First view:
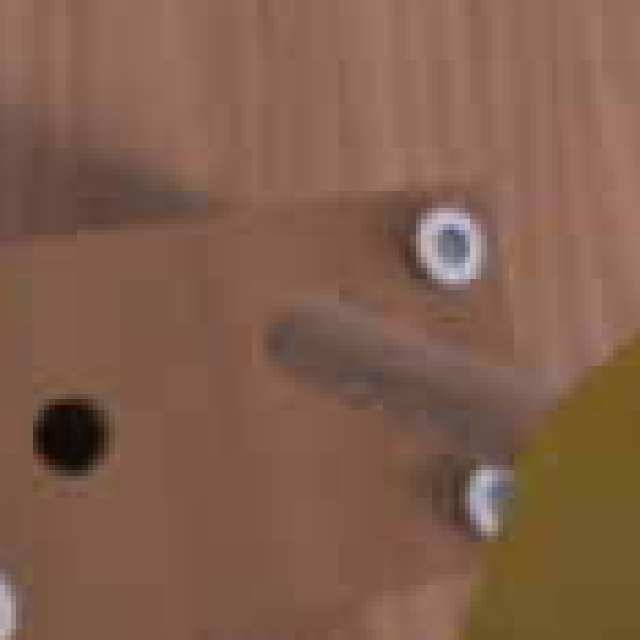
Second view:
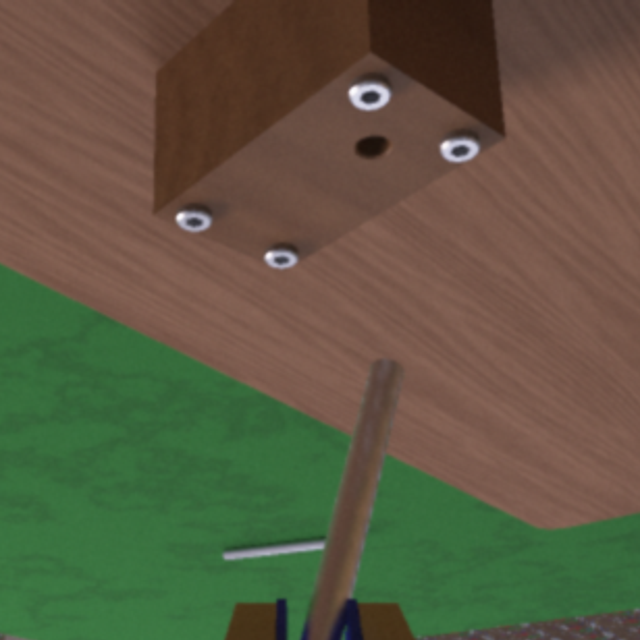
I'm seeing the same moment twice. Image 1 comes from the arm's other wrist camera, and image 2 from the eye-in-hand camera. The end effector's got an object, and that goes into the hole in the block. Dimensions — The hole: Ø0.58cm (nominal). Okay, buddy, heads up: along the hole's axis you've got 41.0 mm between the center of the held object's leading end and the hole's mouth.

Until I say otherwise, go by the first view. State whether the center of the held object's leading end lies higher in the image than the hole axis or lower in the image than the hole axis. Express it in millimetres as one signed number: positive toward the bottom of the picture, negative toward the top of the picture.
-1.1

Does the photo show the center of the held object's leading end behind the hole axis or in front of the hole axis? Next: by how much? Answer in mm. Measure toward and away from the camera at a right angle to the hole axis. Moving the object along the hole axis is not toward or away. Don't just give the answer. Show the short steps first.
The first view: tip at (304, 335), hole at (70, 435)
The second view: tip at (387, 370), hole at (373, 147)
Let g be the gap along the axis, d the offset away from the first view's camera, and s the offset downward in the first view
s ≈ -1.1 mm
In the first view it looks 16.2 mm out along the axis: 0.37 g + 0.93 d + 0.01 s = 16.2
In the second view it looks 34.1 mm out along the axis: 0.81 g + 0.46 d - 0.36 s = 34.1
Solving: g = 41.0 mm, d = 1.1 mm
Answer: behind, 1.1 mm

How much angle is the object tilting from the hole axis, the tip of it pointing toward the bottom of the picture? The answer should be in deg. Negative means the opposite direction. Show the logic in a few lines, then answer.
Tip at (304, 335)
20 mm back along its center line: (456, 402)
If it were straight, that would be at (446, 284)
The difference has a component of 114.6 px toward the bottom of the picture
At about 16.69 px/mm, that's 114.6 / 16.69 = 6.9 mm
Its back end leans asin(6.9 / 20) = 20° that way, so its tip points toward the top of the picture
Answer: -20
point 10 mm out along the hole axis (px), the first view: (119, 418)
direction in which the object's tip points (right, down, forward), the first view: [-0.55, -0.15, 0.82]
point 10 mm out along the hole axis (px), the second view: (376, 198)
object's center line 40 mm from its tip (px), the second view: (334, 585)
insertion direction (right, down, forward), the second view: [-0.02, -0.95, 0.32]
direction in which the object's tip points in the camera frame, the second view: [0.24, -0.82, 0.52]
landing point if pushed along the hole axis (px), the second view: (375, 152)
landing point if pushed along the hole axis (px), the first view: (77, 417)
